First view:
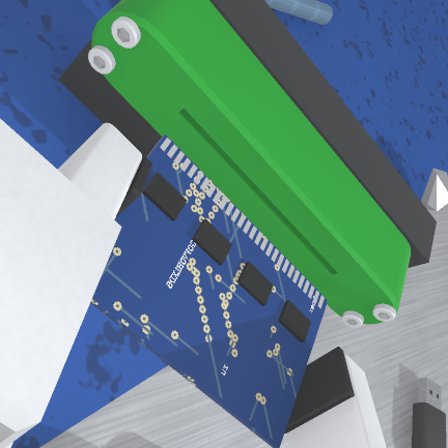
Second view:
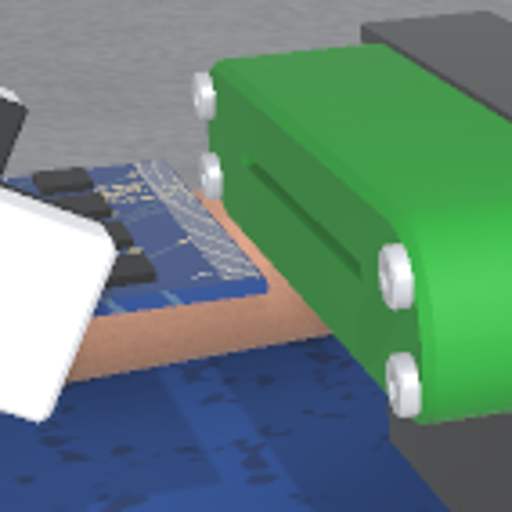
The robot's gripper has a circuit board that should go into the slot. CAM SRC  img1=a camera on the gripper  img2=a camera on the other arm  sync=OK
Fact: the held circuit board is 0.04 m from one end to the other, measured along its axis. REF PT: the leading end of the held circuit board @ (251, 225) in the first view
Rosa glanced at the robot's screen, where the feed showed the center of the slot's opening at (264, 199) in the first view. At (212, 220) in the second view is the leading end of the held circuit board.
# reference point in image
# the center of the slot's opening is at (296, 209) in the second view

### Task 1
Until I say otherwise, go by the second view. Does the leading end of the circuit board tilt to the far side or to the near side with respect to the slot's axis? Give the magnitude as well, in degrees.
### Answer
0 degrees
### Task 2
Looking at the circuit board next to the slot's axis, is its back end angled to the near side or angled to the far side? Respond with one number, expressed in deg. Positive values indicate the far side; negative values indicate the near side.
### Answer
0
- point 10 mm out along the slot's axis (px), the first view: (250, 227)
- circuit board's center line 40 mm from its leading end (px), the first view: (179, 371)
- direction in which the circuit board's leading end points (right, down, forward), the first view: [0.37, -0.73, 0.58]
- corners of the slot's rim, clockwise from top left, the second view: (243, 149), (359, 262), (361, 282), (244, 166)
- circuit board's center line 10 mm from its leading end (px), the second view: (118, 231)
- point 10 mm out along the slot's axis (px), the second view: (205, 220)
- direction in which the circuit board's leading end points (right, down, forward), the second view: [0.94, -0.14, 0.31]
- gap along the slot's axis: 9.2 mm
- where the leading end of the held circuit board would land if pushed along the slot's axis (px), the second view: (296, 209)
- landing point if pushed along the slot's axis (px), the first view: (264, 199)
